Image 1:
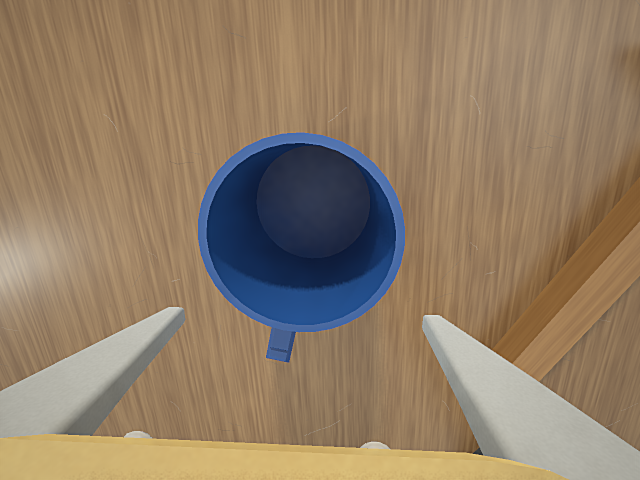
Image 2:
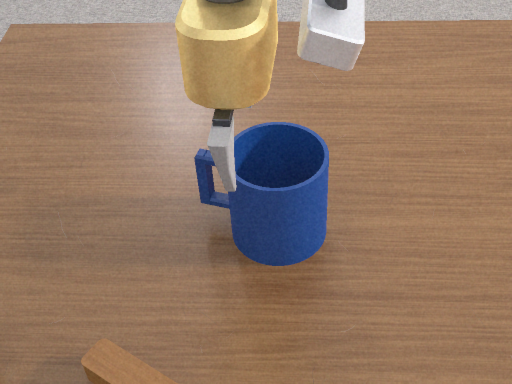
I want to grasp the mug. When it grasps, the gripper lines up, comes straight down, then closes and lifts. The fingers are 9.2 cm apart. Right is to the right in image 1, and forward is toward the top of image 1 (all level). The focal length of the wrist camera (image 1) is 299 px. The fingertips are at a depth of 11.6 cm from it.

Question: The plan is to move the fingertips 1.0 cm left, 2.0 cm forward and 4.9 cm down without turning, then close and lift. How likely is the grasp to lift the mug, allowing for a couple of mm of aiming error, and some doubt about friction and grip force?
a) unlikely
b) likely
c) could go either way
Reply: a

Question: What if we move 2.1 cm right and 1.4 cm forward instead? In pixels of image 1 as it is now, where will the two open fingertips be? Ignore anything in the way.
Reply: (236, 283) and (485, 290)

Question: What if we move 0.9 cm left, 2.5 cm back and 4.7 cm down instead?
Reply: (214, 310) and (377, 315)

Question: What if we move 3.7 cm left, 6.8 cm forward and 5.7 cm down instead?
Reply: (149, 136) and (329, 138)

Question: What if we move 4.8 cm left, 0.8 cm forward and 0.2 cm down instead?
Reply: (64, 290) and (296, 297)

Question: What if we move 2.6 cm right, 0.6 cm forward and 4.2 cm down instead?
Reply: (271, 262) and (452, 266)

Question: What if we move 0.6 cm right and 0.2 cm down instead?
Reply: (202, 311) and (436, 319)
